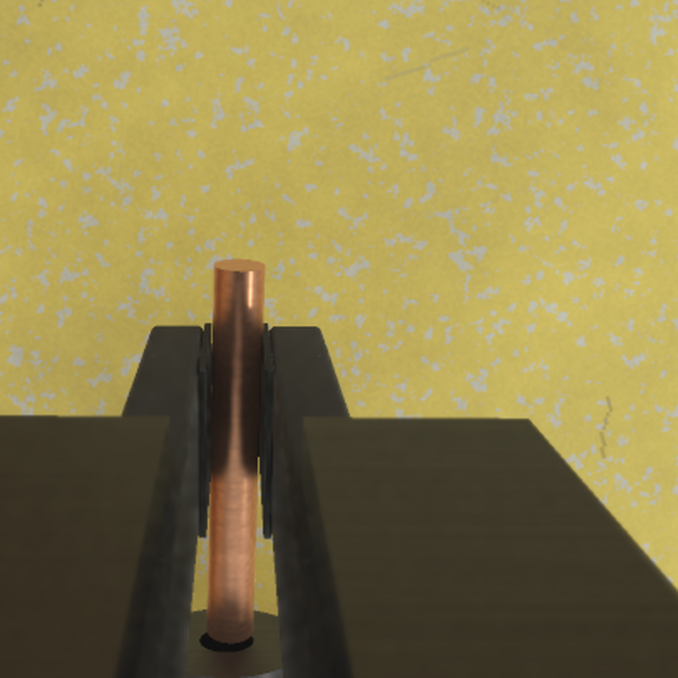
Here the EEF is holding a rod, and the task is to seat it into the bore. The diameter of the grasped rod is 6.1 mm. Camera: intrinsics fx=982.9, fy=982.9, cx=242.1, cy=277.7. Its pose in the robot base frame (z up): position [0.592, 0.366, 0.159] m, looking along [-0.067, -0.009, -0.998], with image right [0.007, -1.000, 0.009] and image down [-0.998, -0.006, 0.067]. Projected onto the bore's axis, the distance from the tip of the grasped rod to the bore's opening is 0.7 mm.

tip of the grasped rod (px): [229, 629]
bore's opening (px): [226, 640]
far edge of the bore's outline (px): [226, 628]
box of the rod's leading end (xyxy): [206, 615, 253, 643]
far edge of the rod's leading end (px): [230, 615]
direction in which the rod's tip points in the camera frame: [-0.03, 0.97, 0.26]
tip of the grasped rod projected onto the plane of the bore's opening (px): [229, 634]

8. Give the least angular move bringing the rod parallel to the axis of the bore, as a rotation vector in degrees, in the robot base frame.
[0, 11, 1]

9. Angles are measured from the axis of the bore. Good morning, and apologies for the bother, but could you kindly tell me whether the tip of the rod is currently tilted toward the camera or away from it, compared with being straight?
Away

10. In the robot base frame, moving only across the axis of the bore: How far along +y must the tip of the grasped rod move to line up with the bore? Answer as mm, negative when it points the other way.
0

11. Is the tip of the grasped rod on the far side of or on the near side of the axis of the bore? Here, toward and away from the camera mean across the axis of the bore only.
far side

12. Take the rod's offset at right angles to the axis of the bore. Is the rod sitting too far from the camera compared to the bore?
Yes

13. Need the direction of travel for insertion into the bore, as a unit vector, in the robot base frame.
[-1.00, 0.00, 0.00]

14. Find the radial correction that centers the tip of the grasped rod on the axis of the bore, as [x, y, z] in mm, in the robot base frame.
[0.0, 0.4, 1.7]

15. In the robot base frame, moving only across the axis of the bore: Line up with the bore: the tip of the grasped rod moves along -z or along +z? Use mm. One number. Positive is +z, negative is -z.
+2
